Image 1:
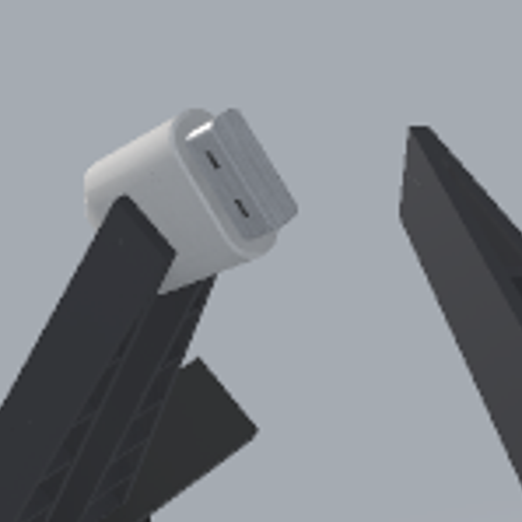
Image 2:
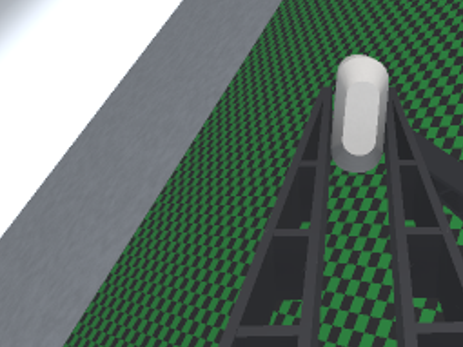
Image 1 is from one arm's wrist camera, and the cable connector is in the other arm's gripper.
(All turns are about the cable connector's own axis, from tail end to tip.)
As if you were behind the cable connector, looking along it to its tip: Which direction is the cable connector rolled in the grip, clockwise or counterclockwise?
Clockwise

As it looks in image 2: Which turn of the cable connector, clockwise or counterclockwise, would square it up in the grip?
Counterclockwise

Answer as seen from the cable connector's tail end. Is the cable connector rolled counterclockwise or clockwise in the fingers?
Clockwise
